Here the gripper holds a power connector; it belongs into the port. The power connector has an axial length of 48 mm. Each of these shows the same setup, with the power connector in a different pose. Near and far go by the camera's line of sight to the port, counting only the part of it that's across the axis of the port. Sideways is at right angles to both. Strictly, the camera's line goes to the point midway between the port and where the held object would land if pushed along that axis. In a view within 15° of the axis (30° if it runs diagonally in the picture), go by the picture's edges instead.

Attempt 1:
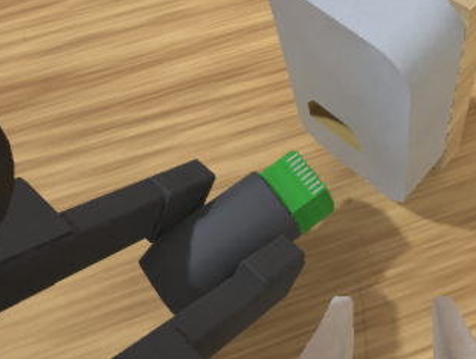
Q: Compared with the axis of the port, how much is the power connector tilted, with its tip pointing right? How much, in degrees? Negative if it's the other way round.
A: 10
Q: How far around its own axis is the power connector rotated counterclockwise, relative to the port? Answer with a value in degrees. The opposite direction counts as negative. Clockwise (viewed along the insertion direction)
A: -3
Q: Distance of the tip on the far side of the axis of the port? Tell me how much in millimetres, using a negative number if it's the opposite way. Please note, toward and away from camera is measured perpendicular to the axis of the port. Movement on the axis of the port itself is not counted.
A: 1

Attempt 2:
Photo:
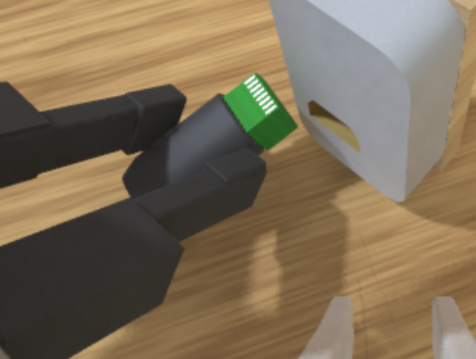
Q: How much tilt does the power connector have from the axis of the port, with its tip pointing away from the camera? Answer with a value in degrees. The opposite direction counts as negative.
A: -20
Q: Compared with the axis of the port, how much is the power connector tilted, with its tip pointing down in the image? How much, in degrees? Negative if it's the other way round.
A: 7
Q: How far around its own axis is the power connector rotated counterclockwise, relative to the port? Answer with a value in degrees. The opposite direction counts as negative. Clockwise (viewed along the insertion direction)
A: 0
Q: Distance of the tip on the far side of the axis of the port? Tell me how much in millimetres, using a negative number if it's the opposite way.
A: 8

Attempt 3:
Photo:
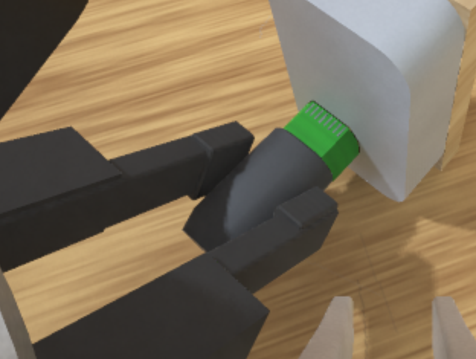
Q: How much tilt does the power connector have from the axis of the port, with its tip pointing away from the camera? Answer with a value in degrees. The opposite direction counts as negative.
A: 0
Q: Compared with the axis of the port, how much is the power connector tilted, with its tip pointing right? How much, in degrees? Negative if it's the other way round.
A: 0
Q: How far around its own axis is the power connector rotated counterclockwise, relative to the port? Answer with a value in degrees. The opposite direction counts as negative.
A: 0
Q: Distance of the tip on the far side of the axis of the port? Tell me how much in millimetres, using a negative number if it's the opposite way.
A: 0

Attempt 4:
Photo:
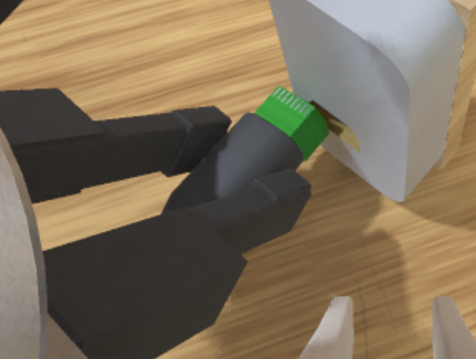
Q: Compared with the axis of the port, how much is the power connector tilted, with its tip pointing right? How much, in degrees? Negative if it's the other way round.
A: -4
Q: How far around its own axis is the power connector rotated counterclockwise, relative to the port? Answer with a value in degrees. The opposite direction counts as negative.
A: 4
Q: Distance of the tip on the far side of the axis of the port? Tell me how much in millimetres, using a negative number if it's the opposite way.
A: 7

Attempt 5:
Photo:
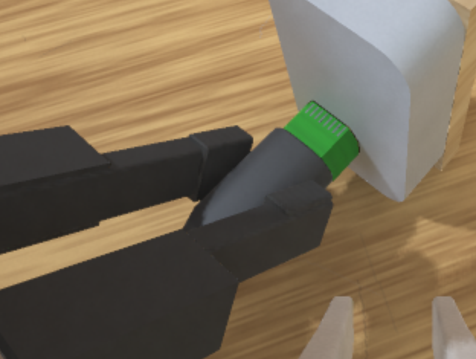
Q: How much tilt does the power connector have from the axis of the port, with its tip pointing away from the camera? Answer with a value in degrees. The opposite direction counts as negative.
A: 0
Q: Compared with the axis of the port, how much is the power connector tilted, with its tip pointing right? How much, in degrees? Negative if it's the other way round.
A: 0
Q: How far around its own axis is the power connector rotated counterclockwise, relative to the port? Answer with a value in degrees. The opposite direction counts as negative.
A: 0
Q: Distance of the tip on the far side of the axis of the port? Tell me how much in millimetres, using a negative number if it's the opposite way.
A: 0

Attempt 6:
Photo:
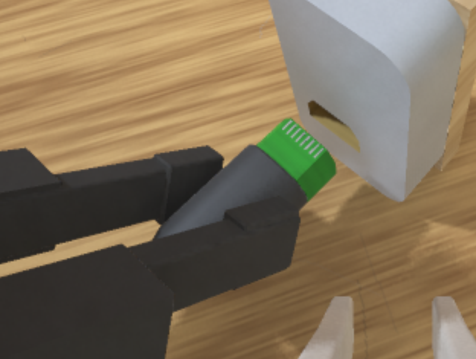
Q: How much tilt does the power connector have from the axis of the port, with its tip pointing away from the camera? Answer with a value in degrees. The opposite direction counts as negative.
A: -2
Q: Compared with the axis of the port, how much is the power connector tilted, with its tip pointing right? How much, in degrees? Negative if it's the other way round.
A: 2
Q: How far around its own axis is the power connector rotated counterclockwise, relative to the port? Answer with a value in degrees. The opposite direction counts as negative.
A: -4
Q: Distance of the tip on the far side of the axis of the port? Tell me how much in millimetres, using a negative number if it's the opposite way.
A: -5

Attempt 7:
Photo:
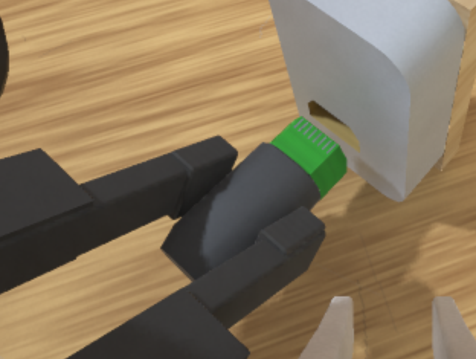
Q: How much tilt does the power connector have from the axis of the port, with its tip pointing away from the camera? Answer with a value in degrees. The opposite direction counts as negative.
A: 4
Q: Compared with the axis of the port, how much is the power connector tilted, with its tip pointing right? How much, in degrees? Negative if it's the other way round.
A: 1
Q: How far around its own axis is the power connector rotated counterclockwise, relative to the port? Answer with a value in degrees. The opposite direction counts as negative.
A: -2
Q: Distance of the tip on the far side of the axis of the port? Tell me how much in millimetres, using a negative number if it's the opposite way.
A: -4

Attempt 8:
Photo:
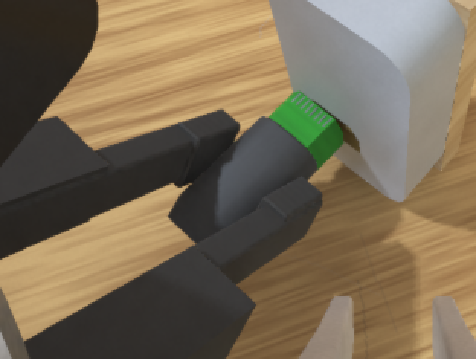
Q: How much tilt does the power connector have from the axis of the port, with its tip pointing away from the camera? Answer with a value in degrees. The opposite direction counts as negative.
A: -1
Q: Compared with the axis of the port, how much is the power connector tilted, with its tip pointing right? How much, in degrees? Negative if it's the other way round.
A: 0
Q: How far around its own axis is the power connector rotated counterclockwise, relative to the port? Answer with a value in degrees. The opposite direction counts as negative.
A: -4
